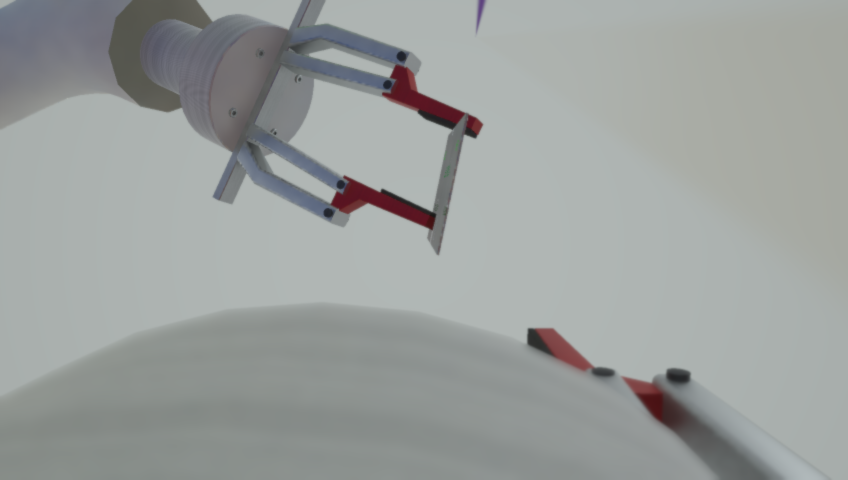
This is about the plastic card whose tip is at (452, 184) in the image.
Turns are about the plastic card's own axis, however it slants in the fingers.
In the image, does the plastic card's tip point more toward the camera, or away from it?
toward

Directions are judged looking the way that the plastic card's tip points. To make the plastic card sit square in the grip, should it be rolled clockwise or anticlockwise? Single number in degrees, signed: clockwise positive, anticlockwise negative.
-14

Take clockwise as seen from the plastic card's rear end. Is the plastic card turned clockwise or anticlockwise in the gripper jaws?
clockwise
